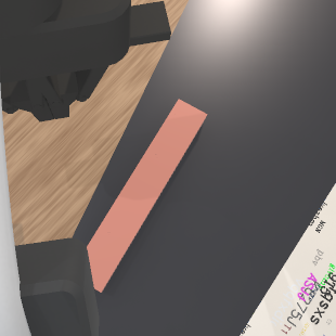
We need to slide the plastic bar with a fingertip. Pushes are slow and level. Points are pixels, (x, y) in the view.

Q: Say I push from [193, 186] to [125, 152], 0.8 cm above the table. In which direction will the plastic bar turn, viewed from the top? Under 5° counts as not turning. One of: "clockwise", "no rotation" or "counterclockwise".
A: counterclockwise
